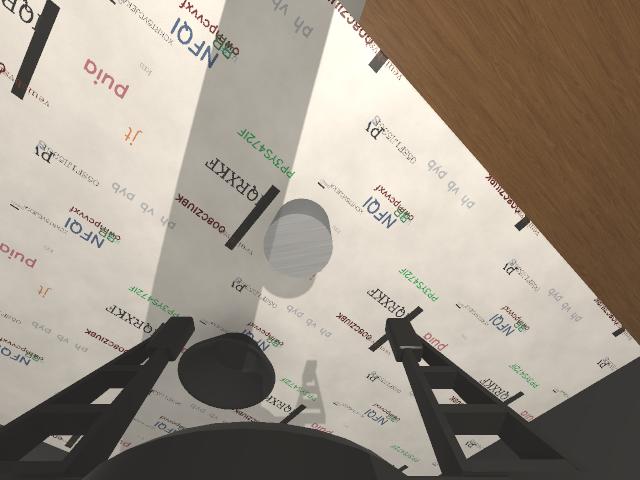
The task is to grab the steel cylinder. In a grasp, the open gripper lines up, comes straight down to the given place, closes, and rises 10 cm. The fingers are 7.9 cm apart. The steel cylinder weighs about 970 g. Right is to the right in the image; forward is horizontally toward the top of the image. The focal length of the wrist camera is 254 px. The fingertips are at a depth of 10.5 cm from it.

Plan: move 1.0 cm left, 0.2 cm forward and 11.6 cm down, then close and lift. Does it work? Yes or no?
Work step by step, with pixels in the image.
Open fingertips: (244, 229) and (338, 230)
Their height above the table: 3.5 cm
Way in: clear.
The fingers overlap it by 2.0 cm from their tips.
Width at the pads: 5.2 cm
Once gripped, the pads press on it about 10° from head-on.
Weight: about 970 g
Center of mass: (300, 235), 0.8 cm horizontally from the middle of where it's gripped
The pads can hold that.
Answer: Yes

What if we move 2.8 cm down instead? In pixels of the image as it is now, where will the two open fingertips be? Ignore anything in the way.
(218, 287) and (371, 288)

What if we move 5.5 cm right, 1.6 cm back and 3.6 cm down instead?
(325, 302) and (462, 303)

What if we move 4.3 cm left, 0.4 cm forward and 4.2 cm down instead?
(150, 268) and (291, 270)

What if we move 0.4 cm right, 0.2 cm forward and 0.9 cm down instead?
(211, 305) and (389, 306)

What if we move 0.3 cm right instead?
(200, 323) and (391, 324)

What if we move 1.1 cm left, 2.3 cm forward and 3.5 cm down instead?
(196, 240) and (351, 242)

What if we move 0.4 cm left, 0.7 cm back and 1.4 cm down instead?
(201, 316) and (367, 317)

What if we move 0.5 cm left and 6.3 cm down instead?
(230, 258) and (352, 259)
